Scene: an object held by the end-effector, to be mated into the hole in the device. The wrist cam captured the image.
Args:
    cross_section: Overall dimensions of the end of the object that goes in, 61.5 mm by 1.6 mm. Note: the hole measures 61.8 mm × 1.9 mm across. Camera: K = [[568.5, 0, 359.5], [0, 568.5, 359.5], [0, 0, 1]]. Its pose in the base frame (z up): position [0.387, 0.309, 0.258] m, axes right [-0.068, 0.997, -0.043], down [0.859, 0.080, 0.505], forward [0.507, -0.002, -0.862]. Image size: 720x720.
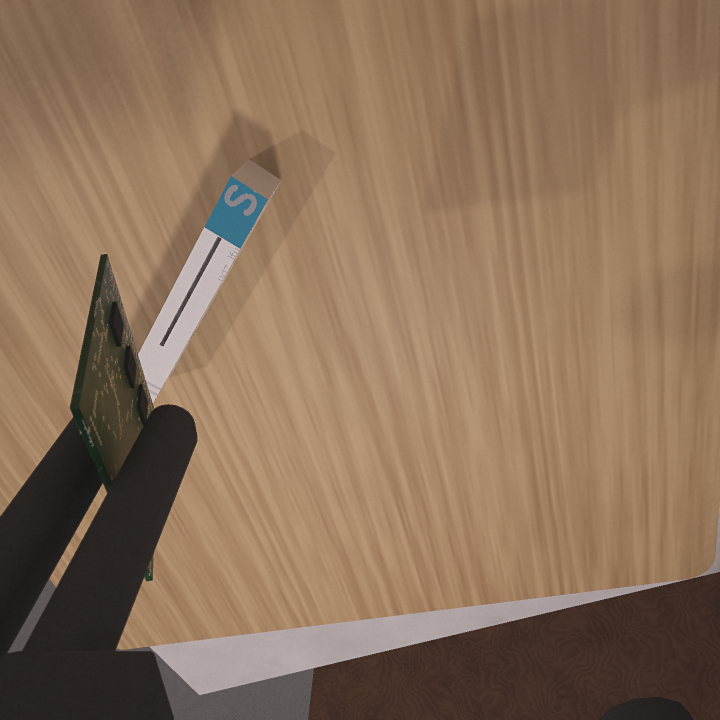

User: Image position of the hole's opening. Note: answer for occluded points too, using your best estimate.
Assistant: (188, 294)
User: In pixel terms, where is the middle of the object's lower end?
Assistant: (133, 348)
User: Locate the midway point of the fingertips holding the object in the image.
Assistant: (138, 426)
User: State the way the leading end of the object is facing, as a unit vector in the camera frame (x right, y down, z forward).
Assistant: [-0.23, -0.64, 0.74]
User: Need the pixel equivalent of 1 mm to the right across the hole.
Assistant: 2.3
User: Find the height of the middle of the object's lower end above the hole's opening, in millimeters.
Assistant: 86 mm
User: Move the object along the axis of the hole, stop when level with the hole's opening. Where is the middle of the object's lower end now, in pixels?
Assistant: (212, 248)
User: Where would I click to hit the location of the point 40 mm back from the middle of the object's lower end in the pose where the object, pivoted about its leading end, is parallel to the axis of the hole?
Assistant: (64, 434)
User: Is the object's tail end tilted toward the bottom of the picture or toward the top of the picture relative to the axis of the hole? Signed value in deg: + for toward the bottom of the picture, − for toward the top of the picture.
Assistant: 10
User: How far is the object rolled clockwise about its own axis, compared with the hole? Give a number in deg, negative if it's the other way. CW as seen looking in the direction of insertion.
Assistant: -33
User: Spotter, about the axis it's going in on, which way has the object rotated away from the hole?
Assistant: Counterclockwise
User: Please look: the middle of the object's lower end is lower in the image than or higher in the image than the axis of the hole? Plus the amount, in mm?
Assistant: higher, 21 mm
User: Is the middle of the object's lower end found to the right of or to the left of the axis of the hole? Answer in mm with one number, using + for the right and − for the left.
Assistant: 13
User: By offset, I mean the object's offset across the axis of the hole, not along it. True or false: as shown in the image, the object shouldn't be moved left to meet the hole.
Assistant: False
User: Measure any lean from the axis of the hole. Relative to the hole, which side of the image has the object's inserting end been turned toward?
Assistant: Left
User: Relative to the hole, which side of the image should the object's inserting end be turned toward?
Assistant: Right
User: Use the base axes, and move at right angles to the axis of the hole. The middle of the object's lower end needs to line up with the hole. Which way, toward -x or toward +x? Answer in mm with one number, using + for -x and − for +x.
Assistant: -22
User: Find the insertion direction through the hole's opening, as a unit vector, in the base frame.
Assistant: [0.00, 0.00, -1.00]
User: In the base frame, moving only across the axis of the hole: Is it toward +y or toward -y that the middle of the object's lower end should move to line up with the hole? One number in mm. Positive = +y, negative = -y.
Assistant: -12
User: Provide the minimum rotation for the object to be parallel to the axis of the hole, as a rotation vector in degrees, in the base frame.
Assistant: [17, -9, 0]
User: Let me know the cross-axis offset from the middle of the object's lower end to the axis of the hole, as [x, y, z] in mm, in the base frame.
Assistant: [22.1, -11.9, 0.0]
